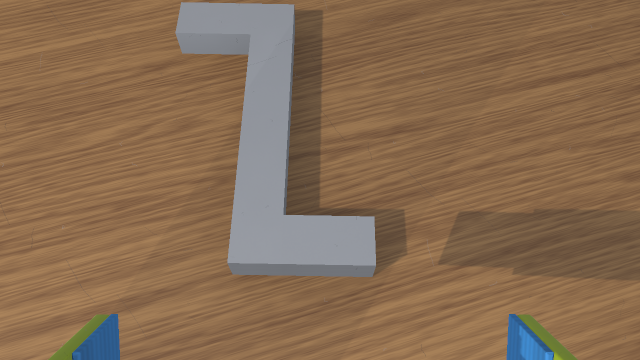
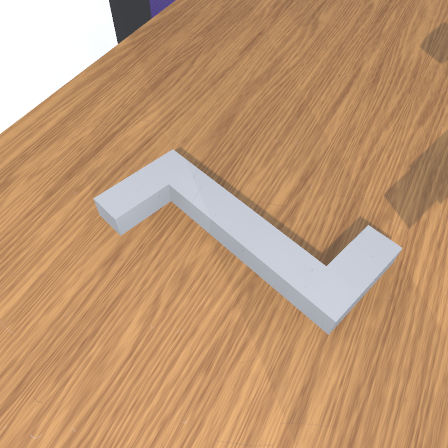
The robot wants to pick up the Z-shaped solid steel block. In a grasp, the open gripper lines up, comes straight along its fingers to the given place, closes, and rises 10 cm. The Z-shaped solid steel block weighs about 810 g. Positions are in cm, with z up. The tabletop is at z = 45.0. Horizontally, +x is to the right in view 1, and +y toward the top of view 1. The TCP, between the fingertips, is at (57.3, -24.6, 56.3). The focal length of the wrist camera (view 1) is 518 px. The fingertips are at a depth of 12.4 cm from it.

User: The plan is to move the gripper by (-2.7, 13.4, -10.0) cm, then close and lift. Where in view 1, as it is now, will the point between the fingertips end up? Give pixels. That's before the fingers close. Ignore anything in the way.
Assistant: (264, 122)

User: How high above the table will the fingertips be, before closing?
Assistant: 1.3 cm

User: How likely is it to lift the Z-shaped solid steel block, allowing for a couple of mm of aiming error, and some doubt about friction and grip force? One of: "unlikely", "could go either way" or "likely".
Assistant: likely

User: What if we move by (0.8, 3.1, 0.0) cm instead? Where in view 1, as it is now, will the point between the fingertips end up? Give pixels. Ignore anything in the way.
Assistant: (345, 236)
